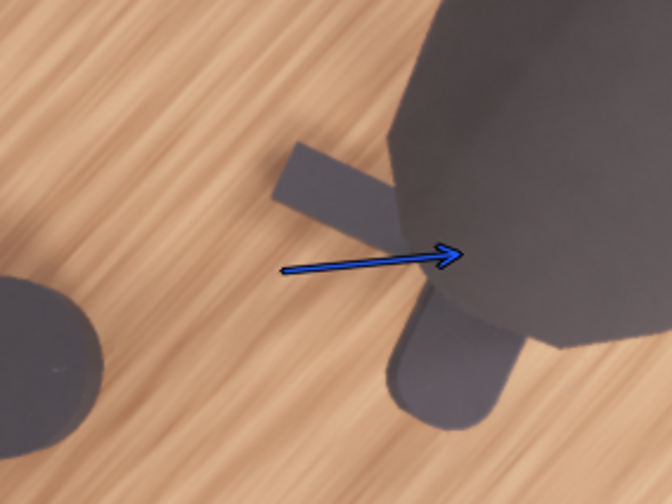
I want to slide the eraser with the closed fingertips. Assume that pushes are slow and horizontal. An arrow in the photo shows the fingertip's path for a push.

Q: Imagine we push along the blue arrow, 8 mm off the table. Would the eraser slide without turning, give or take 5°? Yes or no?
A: No
